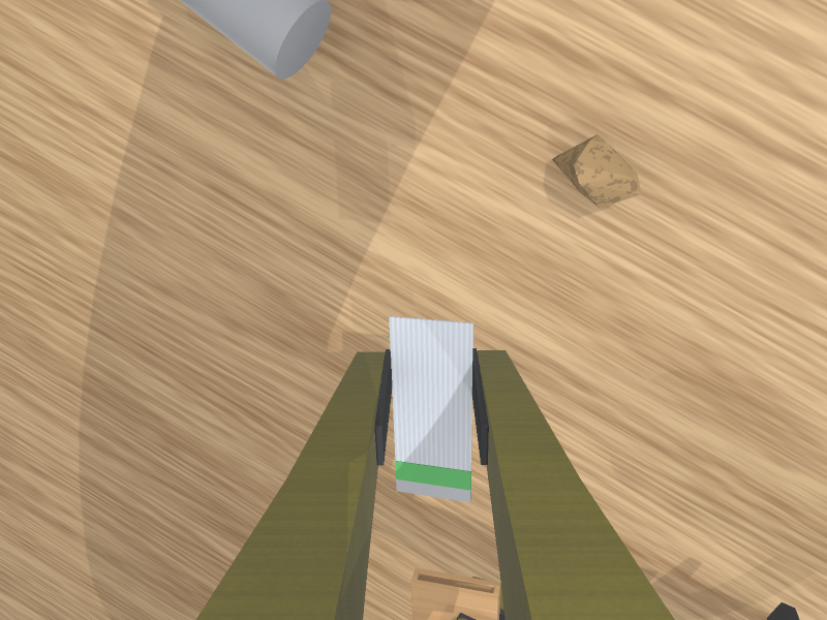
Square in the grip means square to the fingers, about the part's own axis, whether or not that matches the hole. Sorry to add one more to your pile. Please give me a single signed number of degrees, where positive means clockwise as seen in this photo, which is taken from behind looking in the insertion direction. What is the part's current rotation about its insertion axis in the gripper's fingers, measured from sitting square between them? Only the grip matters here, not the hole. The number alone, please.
13.4

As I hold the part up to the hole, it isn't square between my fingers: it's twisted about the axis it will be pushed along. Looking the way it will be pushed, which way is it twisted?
Clockwise

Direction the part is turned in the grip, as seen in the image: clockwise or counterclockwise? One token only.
clockwise

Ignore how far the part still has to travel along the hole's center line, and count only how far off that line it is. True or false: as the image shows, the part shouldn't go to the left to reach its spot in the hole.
True

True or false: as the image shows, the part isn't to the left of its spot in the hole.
False

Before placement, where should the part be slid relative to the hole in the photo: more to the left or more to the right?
It should be slid more to the right.

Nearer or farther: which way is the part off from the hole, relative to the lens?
Farther
